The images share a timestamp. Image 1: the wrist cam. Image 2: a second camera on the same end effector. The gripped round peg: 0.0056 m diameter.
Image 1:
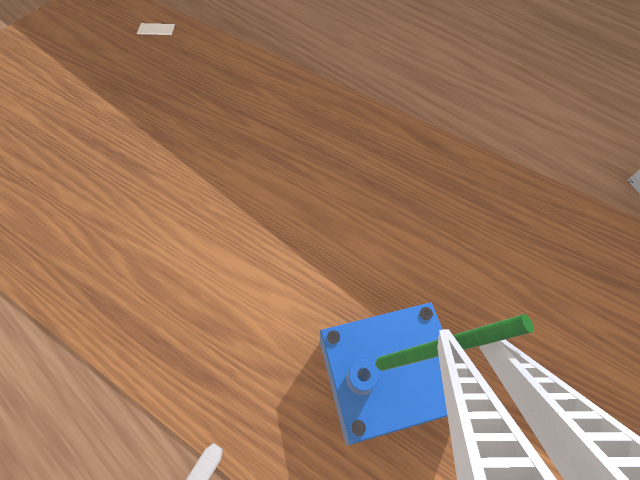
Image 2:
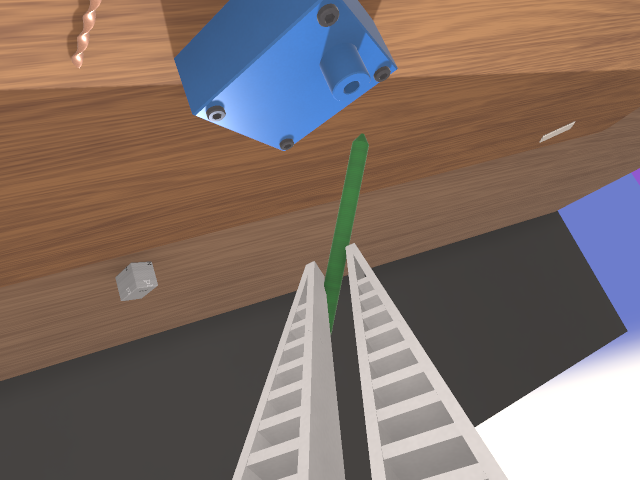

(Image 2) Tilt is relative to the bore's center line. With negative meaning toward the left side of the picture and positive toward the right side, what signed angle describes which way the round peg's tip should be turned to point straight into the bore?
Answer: -34°
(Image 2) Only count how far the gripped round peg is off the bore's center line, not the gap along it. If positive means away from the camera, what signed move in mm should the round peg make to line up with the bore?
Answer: -0.9 mm
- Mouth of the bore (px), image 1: (363,374)
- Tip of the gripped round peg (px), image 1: (375,365)
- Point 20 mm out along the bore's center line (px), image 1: (369,366)
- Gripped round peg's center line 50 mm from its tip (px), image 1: (480,336)
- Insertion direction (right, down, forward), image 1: [-0.01, 0.48, 0.88]
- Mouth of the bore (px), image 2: (351,87)
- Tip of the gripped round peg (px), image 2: (362,134)
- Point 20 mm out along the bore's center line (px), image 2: (375,136)
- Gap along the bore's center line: 16.6 mm
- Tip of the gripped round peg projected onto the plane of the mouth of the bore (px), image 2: (344,93)
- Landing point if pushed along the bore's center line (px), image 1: (370,372)
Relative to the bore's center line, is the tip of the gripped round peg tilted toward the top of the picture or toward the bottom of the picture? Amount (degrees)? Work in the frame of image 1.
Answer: Down, 1°
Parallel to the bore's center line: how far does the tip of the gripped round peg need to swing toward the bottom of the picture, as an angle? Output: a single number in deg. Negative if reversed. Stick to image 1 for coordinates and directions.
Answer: -1
